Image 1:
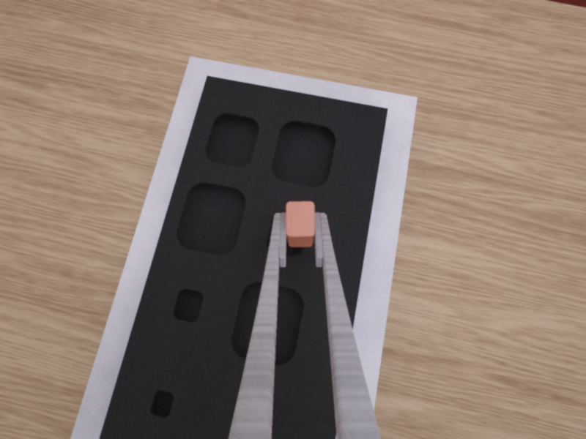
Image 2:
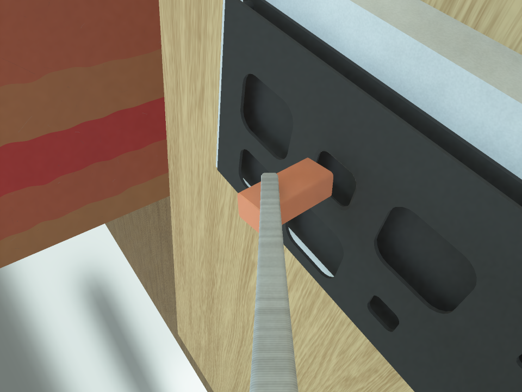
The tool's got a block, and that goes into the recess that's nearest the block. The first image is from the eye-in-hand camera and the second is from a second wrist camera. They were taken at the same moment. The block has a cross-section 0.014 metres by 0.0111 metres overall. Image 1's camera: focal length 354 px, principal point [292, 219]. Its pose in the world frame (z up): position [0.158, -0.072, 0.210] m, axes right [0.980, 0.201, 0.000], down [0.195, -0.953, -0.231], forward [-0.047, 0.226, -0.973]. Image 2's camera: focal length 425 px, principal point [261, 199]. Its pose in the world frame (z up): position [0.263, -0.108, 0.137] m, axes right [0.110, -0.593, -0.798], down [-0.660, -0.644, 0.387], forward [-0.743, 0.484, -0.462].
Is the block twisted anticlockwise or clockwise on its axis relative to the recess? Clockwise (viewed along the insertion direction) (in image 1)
anticlockwise

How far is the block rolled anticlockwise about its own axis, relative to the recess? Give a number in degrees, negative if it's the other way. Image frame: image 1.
11.7
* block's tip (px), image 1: [300, 232]
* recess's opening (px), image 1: [286, 232]
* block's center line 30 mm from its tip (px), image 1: [300, 219]
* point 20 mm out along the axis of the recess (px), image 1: [286, 224]
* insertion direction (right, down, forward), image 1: [0.00, 0.23, 0.97]
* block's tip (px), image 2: [319, 176]
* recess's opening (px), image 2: [332, 179]
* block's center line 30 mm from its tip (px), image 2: [255, 211]
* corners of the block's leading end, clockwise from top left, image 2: [306, 155], [334, 172], [332, 197], [305, 179]
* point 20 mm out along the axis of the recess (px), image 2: [293, 199]
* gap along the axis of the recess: 9 mm
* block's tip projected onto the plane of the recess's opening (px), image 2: [336, 167]
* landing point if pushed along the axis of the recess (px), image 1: [300, 235]

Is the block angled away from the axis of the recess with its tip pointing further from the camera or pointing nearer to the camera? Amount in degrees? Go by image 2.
further, 0.4°

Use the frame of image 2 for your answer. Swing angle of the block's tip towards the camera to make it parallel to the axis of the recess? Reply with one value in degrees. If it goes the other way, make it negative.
0.4

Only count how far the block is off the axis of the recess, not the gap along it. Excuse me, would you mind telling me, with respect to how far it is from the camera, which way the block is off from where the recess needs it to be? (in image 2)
Too near the camera

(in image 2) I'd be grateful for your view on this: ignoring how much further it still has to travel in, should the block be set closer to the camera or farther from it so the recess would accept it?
farther
